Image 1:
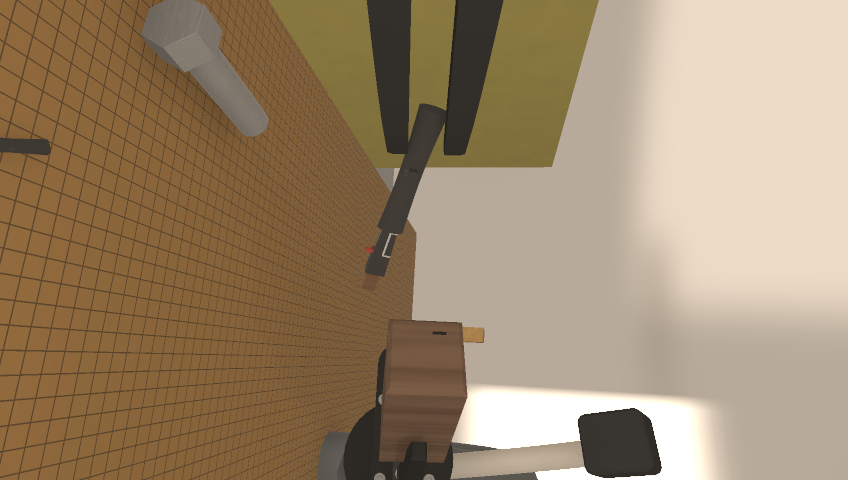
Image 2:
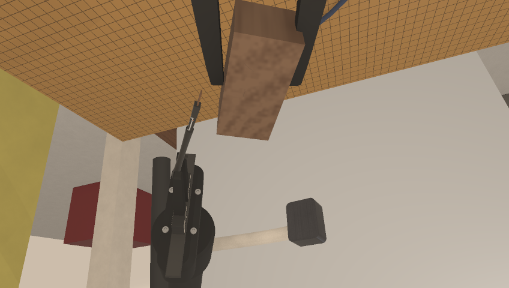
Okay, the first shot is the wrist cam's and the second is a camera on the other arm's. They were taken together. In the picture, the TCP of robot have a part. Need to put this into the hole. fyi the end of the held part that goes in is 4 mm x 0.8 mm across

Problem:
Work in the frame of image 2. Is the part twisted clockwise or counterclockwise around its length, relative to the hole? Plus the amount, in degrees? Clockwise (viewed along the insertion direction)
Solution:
Counterclockwise, 1°

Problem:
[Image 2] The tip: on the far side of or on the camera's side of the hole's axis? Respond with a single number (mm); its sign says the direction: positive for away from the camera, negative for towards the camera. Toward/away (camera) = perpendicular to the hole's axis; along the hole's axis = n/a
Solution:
22.4

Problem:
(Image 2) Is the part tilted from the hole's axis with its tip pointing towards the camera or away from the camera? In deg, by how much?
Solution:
Away, 14°

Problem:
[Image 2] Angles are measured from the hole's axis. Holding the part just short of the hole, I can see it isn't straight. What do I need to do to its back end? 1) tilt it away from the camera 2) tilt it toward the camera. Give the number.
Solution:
1

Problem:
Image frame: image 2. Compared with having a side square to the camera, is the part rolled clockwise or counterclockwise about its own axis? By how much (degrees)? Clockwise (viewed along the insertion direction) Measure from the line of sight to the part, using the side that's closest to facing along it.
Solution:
Hard to tell from this view: somewhere between 33° clockwise and 6° counterclockwise. I'd look again from closer, or from another side.

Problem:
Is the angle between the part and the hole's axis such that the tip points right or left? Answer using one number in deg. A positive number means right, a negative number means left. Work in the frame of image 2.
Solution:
9
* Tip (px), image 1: (368, 289)
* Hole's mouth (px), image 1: (439, 333)
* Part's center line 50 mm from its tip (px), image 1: (416, 157)
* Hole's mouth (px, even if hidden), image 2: (227, 125)
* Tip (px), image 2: (201, 91)
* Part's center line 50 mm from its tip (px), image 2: (180, 159)
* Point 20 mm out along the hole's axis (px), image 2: (222, 150)
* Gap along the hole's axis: 1.1 mm
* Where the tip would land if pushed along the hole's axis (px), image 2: (201, 90)
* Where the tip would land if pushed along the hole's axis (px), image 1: (368, 291)

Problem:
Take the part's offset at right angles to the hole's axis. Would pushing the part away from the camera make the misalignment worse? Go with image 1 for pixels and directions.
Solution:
Yes
